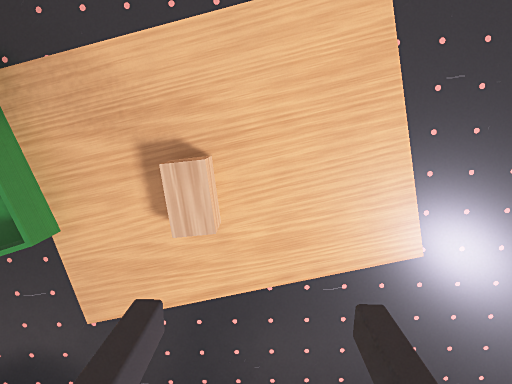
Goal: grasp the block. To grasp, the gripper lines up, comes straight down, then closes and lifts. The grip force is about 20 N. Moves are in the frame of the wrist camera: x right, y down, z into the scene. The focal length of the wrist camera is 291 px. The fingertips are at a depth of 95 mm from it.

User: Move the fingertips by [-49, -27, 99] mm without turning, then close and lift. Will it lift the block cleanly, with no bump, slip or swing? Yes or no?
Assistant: No

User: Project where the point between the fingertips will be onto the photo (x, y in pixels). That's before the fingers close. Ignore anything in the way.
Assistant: [183, 213]

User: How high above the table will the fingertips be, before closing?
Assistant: 32 mm

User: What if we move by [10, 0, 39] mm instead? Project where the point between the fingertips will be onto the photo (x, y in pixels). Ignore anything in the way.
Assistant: [280, 281]
